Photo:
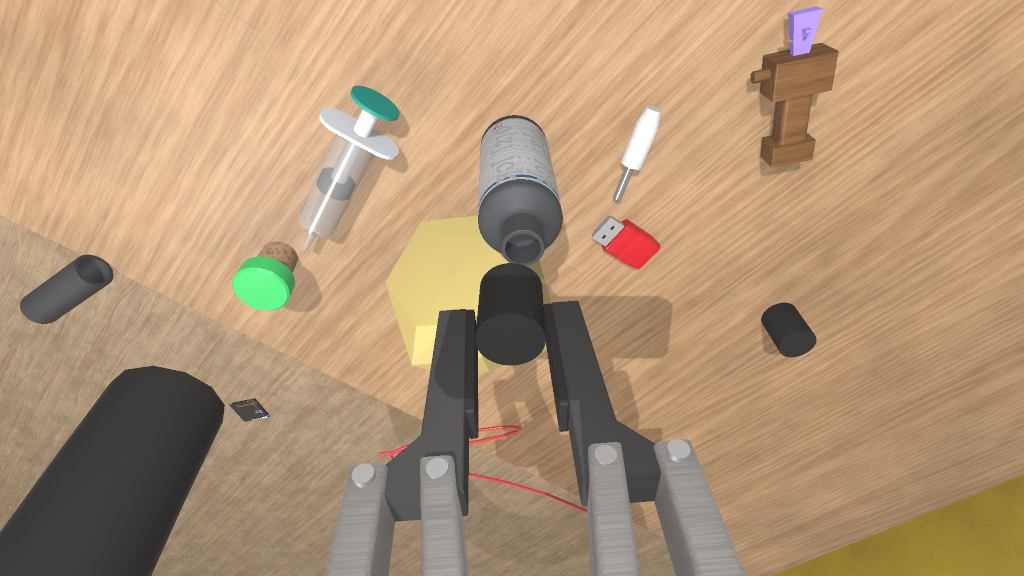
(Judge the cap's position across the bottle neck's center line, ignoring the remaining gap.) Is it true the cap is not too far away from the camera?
No
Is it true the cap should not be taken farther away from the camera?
Yes
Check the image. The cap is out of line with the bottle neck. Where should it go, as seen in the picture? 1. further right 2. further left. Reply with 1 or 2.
1
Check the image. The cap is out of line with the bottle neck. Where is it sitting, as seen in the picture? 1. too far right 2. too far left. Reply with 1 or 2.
2
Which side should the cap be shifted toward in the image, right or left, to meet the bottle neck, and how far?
Right, 4.7 mm
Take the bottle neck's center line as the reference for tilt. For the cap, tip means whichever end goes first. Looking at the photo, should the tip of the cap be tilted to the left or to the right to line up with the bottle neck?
To the left.
